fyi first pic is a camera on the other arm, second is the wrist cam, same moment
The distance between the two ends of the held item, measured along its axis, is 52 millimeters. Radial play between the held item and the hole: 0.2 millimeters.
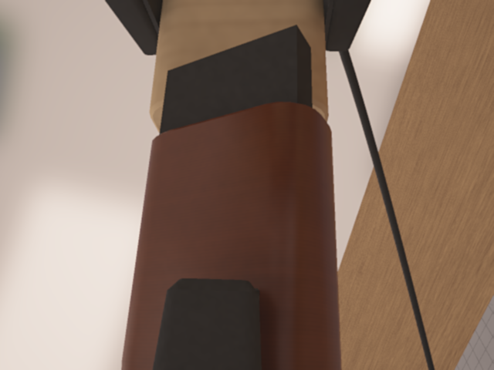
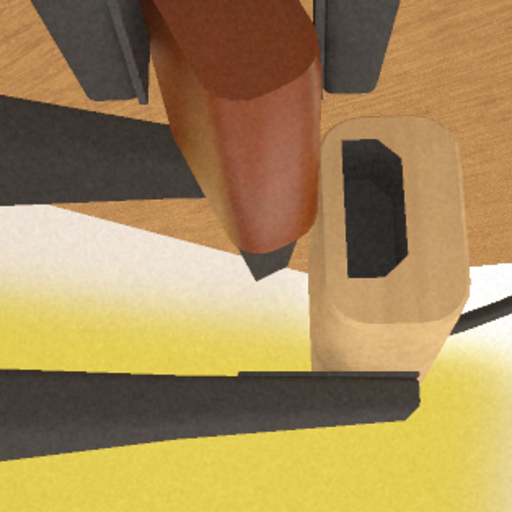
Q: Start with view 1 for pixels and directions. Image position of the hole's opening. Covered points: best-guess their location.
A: (247, 123)
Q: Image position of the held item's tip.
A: (241, 65)
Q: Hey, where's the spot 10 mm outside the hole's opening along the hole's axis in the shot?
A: (246, 166)
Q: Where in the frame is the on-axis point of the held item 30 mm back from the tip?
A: (232, 238)
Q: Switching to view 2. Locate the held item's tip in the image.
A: (248, 208)
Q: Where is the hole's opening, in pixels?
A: (374, 206)
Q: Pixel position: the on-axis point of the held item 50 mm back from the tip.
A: (221, 4)
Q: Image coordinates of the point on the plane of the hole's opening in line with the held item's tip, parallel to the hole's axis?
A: (248, 208)
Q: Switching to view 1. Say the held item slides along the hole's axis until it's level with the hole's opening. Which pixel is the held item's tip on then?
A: (241, 63)
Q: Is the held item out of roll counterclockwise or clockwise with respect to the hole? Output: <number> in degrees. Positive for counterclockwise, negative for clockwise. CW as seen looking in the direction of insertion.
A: 26
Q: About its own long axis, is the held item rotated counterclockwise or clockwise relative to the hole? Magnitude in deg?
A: counterclockwise, 26 deg
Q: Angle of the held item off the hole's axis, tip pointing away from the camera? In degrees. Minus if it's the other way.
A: 1
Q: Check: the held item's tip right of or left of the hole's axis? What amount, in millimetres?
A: left, 1.4 mm
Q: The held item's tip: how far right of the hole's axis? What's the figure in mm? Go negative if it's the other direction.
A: -1.4
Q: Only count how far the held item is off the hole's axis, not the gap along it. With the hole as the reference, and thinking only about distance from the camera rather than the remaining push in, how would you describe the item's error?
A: Closer to the camera than the target
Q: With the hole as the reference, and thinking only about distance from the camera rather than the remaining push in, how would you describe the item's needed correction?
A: Further from the camera
